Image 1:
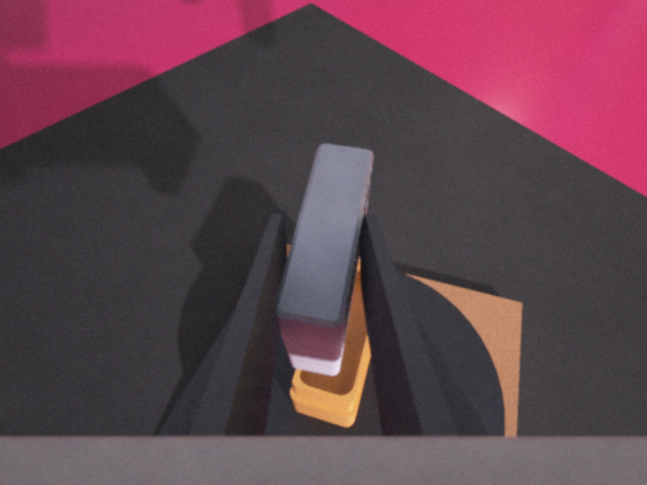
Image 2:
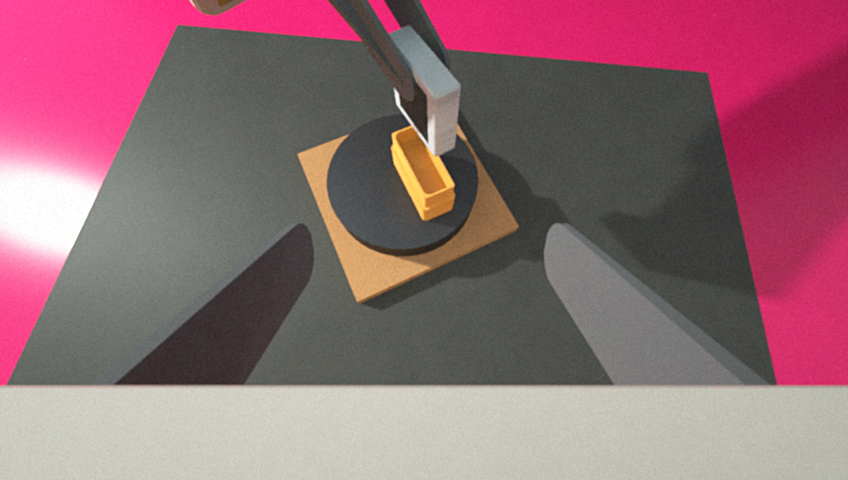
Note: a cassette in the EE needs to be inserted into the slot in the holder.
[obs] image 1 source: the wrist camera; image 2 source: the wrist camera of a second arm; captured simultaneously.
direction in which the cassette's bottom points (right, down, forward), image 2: [0.02, 0.34, 0.94]
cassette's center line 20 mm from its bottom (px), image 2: (423, 100)

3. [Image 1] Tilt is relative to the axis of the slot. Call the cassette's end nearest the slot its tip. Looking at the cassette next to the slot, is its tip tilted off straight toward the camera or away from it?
Its tip is tilted off away from the camera.

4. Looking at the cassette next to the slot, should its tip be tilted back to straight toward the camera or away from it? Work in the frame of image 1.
Its tip should be tilted back toward the camera.
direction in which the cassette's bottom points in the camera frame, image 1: [0.01, 0.50, 0.86]
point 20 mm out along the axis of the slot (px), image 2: (422, 142)
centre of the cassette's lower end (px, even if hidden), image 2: (424, 125)
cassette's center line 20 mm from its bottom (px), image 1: (329, 271)
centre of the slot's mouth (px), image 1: (343, 320)
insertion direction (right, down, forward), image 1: [0.01, 0.55, 0.84]

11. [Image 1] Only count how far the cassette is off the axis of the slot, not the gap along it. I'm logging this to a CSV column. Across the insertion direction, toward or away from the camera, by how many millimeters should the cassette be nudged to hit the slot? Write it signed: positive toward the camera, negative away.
-4.0
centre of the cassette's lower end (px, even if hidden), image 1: (329, 297)
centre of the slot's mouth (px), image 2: (422, 159)

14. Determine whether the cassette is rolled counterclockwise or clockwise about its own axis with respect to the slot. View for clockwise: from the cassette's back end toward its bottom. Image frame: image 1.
counterclockwise

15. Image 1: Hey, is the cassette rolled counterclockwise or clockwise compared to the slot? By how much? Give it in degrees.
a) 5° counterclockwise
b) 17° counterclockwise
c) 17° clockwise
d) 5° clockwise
a
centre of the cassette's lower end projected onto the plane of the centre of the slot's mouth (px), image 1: (329, 329)
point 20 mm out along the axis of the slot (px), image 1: (344, 298)
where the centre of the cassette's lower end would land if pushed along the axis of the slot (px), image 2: (424, 151)

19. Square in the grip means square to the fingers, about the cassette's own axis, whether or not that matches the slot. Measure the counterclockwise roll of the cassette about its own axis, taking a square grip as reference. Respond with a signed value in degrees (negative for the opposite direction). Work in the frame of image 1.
-11

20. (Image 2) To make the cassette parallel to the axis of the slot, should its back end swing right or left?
right

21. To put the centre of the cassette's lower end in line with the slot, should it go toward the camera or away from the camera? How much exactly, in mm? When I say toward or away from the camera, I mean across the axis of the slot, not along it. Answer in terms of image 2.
6.5 mm toward

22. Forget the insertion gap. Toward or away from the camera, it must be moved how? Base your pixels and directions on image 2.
Toward the camera
